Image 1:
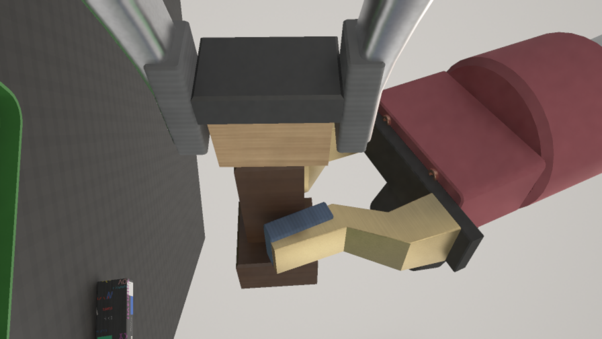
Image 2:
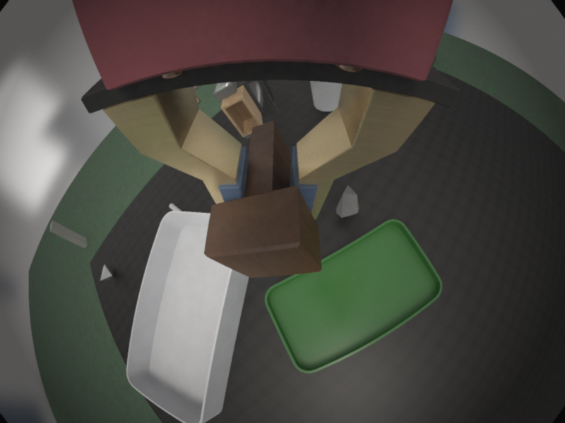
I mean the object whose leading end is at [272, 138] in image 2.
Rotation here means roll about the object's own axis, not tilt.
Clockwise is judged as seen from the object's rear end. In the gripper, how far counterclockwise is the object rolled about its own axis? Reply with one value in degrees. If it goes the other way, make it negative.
+21
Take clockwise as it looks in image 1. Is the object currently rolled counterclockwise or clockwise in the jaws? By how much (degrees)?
Clockwise, 21°
